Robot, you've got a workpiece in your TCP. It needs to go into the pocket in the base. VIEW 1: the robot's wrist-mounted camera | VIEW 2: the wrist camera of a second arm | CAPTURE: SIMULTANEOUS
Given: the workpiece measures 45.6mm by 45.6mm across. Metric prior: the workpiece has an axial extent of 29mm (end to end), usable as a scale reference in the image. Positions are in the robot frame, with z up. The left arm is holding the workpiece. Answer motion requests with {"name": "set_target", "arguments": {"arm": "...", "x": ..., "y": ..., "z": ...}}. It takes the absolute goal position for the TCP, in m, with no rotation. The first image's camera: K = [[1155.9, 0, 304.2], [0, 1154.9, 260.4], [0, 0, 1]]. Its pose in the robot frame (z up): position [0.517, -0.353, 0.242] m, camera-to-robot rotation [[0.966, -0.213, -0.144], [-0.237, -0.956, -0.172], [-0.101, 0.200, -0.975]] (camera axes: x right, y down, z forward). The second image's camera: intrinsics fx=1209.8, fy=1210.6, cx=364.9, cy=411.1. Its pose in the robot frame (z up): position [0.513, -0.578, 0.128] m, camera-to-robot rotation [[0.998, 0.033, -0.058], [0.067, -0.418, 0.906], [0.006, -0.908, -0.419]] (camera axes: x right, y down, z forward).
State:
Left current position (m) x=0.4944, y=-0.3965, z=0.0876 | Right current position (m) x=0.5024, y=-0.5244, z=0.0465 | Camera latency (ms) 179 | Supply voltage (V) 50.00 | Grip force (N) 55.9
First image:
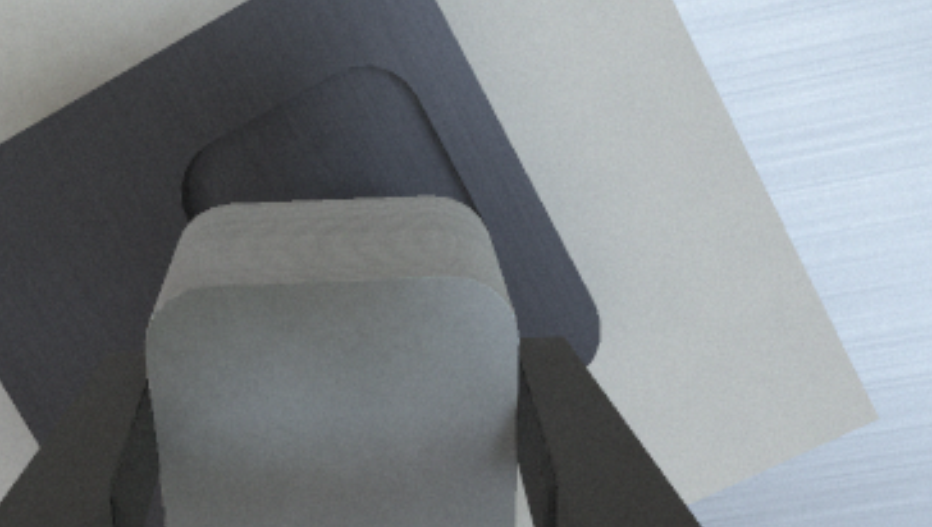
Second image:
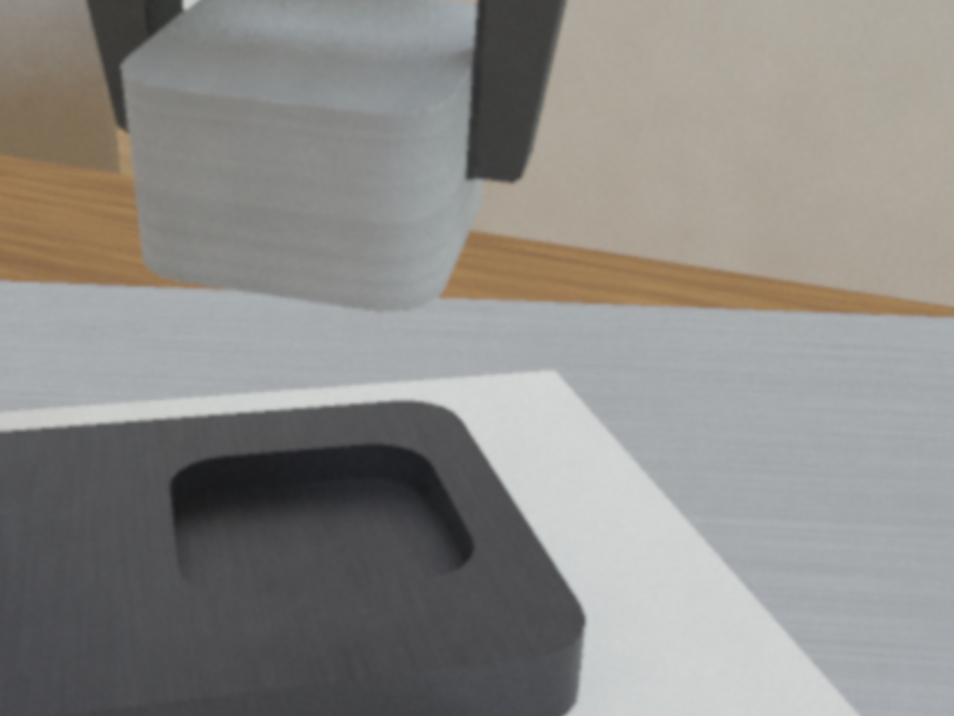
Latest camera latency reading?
179 ms

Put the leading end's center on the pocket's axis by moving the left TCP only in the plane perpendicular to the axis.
{"name": "set_target", "arguments": {"arm": "left", "x": 0.4920, "y": -0.3873, "z": 0.0876}}
